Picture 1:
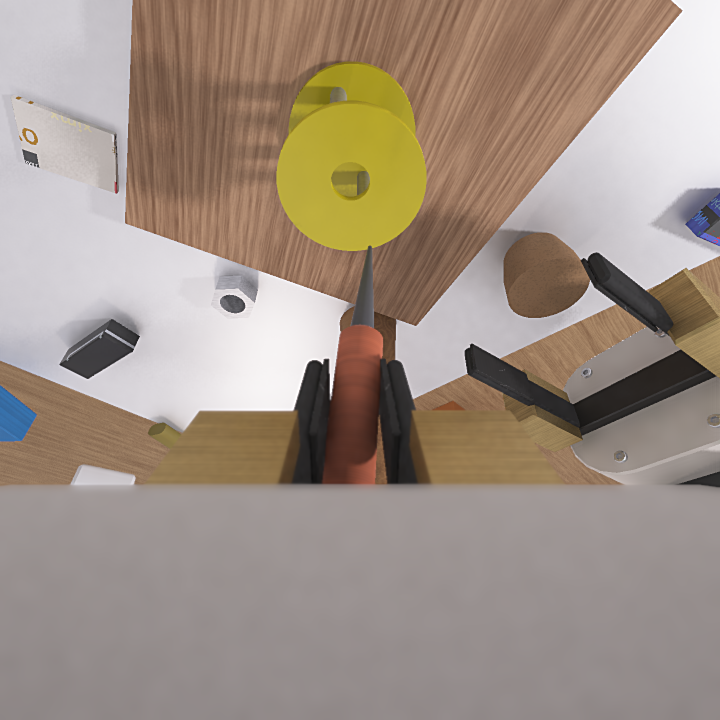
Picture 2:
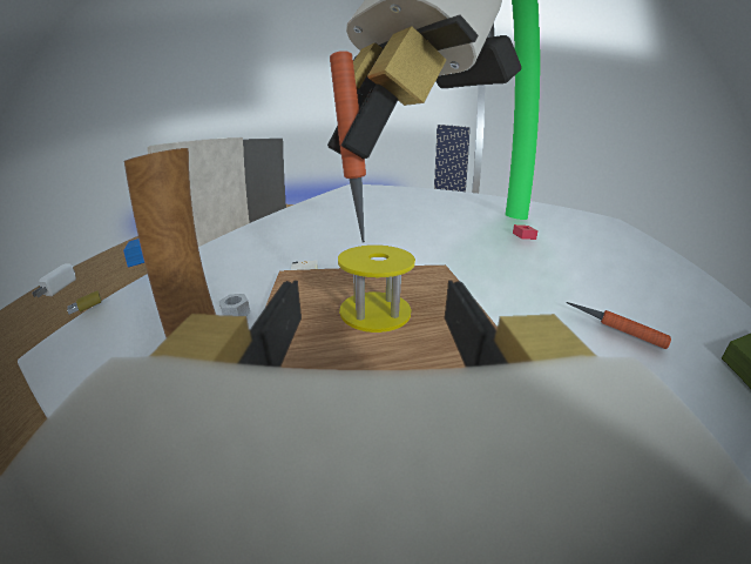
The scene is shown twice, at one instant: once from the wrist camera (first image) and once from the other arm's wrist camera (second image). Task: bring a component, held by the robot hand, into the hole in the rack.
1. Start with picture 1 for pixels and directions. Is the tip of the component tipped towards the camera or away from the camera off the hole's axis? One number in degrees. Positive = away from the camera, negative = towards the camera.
-5
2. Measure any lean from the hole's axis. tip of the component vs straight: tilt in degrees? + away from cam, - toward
-5°
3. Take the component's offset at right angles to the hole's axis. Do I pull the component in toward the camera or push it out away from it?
Pull it in toward the camera, 13.5 mm.
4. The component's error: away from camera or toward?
Away from the camera.
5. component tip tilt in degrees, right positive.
5
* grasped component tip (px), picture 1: (370, 247)
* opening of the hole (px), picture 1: (350, 182)
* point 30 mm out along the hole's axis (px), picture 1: (349, 243)
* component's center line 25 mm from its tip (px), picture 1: (363, 311)
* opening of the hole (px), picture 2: (378, 256)
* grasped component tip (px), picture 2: (363, 242)
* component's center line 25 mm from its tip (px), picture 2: (357, 193)
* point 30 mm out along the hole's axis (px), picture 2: (379, 203)
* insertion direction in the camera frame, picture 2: [-0.01, 0.90, 0.43]
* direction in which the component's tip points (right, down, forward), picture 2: [0.11, 0.91, 0.41]
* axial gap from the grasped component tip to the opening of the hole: 12.2 mm
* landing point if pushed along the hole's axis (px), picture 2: (363, 264)
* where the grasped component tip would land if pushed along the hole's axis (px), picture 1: (369, 224)
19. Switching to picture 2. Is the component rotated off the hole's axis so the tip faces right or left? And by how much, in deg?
7° right
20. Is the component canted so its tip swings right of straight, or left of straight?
Right
